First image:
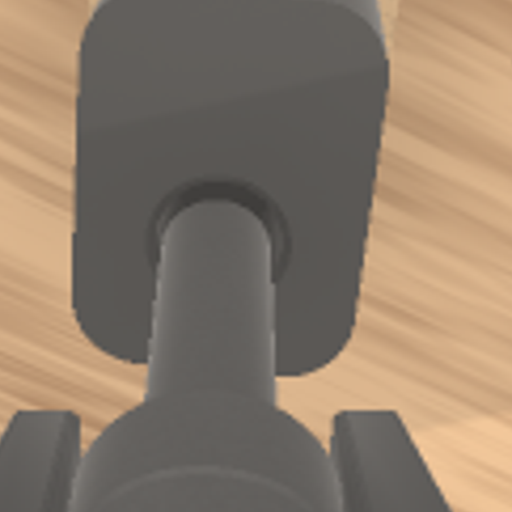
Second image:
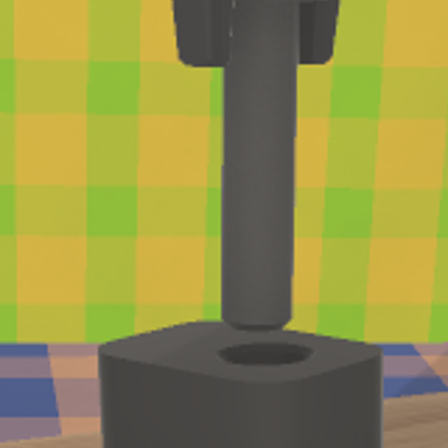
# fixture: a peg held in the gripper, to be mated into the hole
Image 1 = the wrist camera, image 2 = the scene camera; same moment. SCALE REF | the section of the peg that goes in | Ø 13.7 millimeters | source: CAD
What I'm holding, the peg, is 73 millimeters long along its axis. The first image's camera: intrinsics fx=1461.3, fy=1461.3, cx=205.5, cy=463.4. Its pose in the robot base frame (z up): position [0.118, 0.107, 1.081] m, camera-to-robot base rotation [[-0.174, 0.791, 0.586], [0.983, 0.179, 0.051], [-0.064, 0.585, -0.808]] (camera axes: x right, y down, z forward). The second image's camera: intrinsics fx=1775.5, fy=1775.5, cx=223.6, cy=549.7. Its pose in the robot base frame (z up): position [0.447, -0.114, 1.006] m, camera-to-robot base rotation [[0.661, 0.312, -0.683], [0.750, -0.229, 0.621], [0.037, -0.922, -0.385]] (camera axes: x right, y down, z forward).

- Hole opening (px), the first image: (218, 245)
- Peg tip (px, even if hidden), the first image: (216, 246)
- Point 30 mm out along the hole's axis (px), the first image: (204, 347)
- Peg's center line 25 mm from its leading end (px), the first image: (213, 334)
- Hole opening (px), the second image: (265, 353)
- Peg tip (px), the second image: (256, 326)
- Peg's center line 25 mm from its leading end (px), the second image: (258, 194)
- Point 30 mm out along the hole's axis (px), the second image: (262, 196)
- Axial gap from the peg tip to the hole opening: 0.0052 m
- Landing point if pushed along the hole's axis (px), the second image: (256, 352)
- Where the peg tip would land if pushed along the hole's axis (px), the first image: (218, 230)
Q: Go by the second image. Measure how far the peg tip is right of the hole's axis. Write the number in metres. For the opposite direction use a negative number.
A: -0.0016
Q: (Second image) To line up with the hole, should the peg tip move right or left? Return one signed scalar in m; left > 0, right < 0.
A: -0.0016
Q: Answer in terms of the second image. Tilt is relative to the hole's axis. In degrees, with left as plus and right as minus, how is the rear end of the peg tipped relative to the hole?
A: -1.9°
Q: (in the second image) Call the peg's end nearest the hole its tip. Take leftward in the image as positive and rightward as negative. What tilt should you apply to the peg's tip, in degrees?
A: -1.9°
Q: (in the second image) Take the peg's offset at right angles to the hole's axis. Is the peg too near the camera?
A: No
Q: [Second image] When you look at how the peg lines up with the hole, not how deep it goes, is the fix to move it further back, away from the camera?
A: No
